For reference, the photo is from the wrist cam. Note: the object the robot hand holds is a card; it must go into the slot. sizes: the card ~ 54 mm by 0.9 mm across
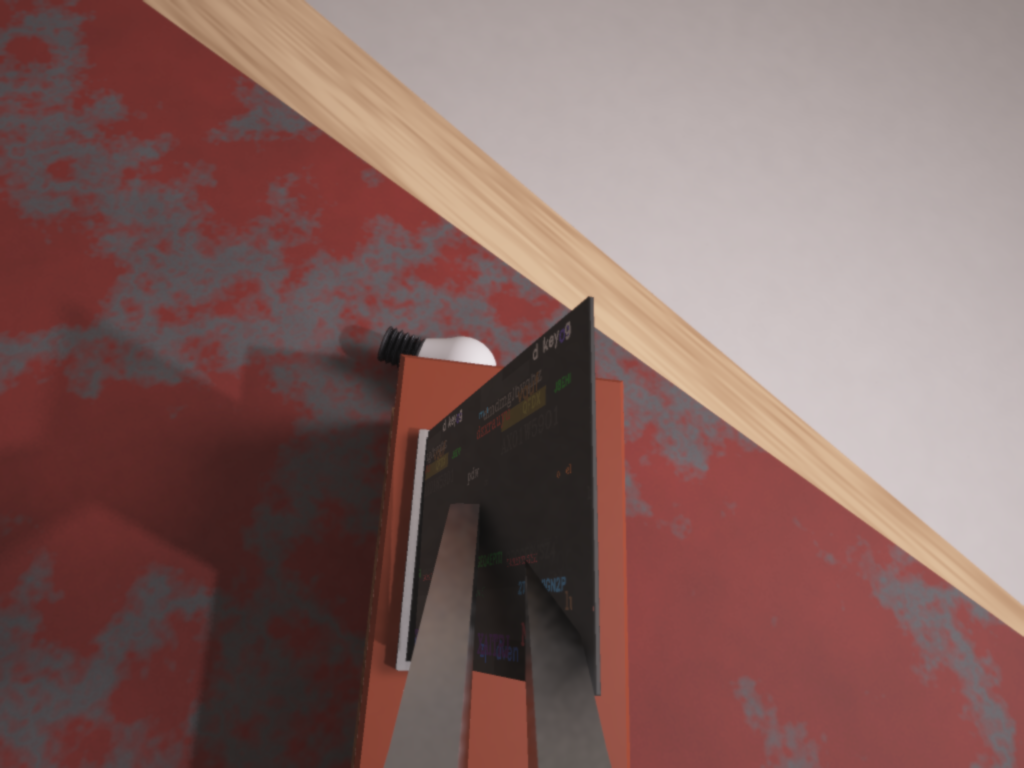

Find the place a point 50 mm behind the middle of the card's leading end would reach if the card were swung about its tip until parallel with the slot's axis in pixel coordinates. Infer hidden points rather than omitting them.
(444, 494)
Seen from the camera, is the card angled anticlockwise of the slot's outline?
Yes
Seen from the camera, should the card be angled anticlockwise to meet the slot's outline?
No
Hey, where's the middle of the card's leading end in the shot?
(422, 539)
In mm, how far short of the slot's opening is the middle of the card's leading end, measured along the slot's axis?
Unclear from nearly end-on: roughly 0 to 14 mm. A side view would help.
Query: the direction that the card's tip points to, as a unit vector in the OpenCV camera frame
[-0.38, 0.29, 0.88]
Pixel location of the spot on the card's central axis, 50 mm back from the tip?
(497, 512)
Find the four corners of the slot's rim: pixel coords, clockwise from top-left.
(426, 437), (435, 438), (415, 661), (405, 661)
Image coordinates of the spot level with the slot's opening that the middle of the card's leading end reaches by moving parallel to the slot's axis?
(421, 542)
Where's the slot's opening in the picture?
(421, 542)
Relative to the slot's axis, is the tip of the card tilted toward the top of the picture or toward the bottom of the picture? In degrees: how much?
up, 3°
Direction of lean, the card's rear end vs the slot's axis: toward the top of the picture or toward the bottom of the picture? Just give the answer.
down
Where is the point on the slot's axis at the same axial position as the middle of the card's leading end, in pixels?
(422, 539)
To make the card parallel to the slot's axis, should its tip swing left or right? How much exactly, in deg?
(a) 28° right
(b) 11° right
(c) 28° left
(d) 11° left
b
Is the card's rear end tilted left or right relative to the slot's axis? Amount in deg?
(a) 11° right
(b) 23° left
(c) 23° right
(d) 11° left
a
